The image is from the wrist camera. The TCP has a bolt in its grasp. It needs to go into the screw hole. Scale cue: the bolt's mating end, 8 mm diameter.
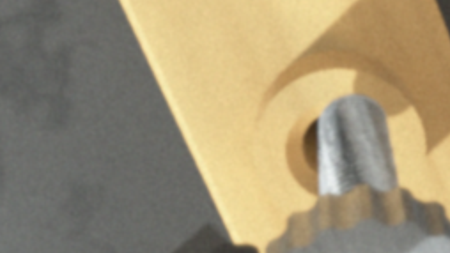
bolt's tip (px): (352, 125)
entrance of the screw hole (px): (339, 151)
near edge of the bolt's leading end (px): (350, 93)
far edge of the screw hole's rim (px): (341, 186)
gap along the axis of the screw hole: 3 mm
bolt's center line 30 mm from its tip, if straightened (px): (362, 237)
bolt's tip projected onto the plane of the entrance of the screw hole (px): (351, 116)
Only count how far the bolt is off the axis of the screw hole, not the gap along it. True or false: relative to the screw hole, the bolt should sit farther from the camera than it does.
True
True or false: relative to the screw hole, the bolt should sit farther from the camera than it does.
True
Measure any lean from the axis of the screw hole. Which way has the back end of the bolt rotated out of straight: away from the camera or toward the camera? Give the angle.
Away from the camera, 2°
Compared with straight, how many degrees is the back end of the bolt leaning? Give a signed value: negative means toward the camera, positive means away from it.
+2°
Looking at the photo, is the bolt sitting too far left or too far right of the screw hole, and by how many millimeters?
Too far right, 2 mm
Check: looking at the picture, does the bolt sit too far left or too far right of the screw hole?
Too far right
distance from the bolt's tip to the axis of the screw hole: 5 mm
